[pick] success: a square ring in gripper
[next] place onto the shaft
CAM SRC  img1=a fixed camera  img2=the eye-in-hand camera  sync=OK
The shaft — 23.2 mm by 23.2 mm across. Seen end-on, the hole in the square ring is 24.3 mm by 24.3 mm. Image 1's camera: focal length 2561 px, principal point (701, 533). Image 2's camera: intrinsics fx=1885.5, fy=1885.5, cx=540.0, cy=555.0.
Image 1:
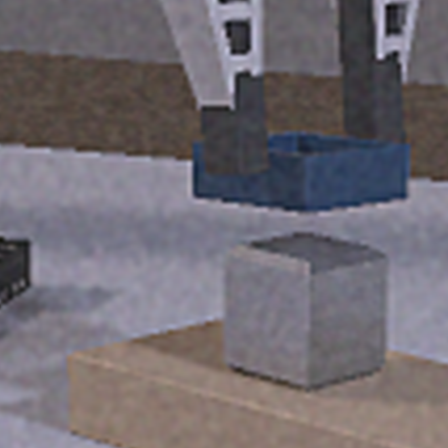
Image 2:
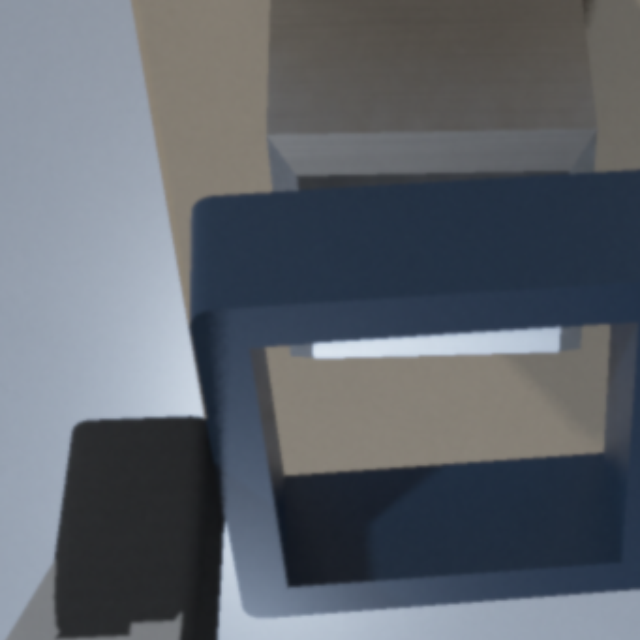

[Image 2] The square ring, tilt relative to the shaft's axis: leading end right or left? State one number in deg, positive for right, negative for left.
-2.2

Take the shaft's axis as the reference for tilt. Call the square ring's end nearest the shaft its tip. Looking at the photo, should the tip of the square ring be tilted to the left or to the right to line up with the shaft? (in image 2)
To the right.
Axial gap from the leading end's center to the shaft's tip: 9 mm
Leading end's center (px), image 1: (301, 198)
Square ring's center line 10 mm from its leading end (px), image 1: (301, 147)

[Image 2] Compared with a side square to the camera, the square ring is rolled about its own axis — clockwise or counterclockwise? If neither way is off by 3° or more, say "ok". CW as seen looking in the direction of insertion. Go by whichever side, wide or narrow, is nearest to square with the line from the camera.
ok
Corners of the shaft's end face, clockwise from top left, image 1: (237, 244), (304, 231), (374, 247), (309, 261)

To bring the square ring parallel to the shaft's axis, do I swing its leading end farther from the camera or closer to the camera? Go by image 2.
Closer

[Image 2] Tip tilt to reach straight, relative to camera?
3.3° toward the camera.

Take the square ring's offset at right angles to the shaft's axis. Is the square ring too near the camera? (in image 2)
Yes
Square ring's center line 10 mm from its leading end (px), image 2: (450, 455)
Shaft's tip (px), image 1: (306, 246)
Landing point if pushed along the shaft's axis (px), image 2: (435, 254)
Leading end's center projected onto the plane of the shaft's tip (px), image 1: (301, 244)
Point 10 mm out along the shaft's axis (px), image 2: (440, 370)
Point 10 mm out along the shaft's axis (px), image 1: (307, 196)
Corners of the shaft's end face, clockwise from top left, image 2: (296, 175), (570, 170), (558, 351), (314, 357)
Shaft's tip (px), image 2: (435, 268)

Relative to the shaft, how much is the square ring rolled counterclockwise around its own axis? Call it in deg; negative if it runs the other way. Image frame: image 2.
1.2
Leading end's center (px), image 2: (439, 350)
